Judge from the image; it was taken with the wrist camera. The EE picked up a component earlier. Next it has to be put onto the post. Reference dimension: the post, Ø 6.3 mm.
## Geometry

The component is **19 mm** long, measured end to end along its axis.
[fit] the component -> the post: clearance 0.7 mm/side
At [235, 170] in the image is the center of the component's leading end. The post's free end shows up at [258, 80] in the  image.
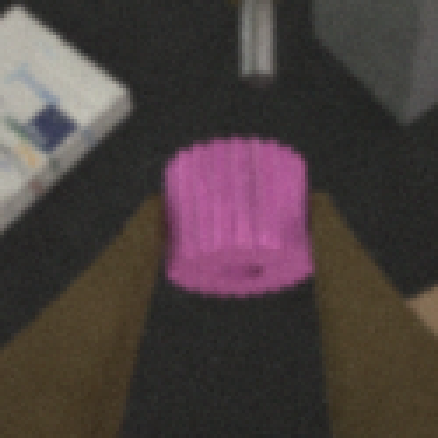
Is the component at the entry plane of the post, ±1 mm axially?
No
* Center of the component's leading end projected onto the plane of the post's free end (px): [235, 80]
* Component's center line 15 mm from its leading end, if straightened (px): [235, 250]
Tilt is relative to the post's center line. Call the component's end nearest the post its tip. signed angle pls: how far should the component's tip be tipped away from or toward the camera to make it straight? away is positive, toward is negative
-4.1°
